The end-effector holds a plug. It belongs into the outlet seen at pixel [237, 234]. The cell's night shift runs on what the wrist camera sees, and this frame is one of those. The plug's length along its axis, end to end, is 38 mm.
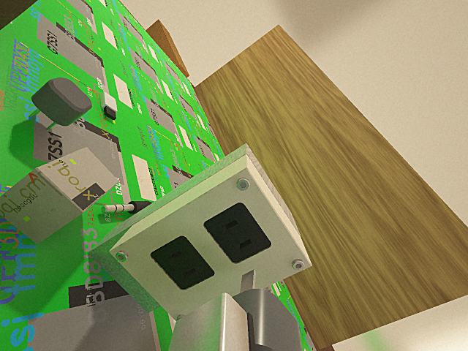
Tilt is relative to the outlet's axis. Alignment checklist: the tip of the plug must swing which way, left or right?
left

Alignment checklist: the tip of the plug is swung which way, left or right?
right

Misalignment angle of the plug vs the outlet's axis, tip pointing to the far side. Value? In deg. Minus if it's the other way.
0

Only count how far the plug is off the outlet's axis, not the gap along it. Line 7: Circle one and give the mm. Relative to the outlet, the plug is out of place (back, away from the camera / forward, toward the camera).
Back, away from the camera, 14.7 mm

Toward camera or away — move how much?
14.7 mm toward the camera.

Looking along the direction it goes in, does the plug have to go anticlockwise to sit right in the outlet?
No
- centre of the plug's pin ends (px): (257, 282)
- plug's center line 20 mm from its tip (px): (255, 326)
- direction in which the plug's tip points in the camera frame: [0.14, -0.33, 0.94]
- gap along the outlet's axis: 15.0 mm
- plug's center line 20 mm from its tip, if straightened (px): (260, 326)
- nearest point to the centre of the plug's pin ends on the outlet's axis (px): (236, 255)
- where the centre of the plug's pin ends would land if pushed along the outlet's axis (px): (255, 259)
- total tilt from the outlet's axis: 5°
